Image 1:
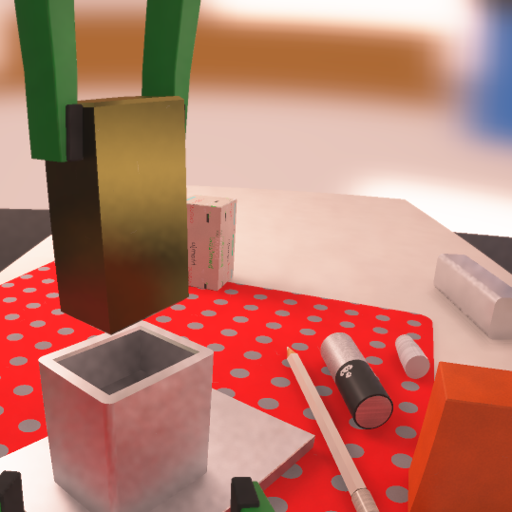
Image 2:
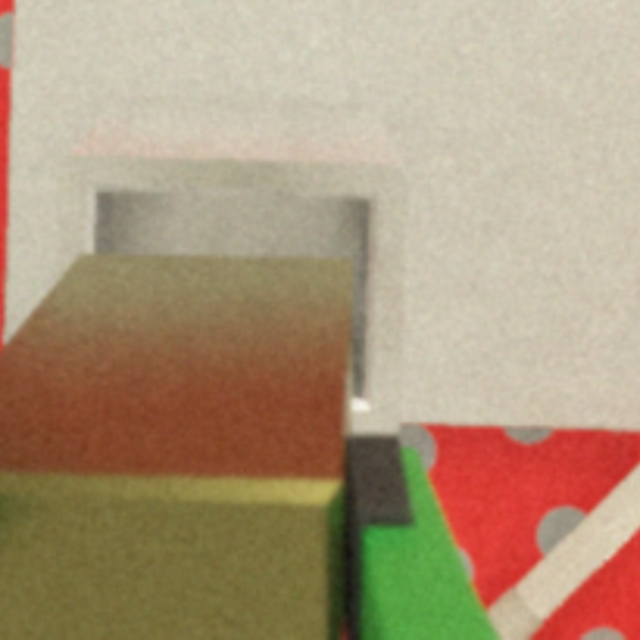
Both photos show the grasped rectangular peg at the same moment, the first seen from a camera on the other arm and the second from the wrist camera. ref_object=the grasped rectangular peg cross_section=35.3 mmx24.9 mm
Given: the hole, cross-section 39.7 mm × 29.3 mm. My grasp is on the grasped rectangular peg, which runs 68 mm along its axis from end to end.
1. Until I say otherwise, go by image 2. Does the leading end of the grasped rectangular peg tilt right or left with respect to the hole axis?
Right
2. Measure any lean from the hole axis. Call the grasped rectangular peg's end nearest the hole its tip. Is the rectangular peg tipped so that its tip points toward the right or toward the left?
Its tip points toward the right.
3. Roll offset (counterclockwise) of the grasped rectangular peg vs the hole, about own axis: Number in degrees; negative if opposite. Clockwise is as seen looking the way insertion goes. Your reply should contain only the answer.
2
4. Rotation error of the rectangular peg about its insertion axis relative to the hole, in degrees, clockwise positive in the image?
-2
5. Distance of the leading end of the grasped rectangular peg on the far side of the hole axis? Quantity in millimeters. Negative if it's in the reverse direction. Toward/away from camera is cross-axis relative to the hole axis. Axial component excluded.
1.0
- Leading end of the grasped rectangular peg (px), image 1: (125, 307)
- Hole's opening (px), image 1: (126, 356)
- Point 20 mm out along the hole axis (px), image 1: (125, 303)
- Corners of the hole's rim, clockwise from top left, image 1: (56, 359), (140, 327), (196, 351), (109, 392)
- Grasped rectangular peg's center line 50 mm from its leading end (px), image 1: (116, 156)
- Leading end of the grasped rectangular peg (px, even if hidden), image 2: (217, 349)
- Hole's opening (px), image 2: (229, 297)
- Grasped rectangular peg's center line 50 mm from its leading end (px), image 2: (152, 533)
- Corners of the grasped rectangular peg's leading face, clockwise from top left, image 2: (91, 260), (344, 264), (344, 439), (91, 432)
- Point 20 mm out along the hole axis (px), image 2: (221, 344)
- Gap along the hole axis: 19.0 mm
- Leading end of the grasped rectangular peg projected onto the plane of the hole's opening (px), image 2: (224, 303)
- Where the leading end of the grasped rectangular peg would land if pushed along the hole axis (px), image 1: (127, 357)
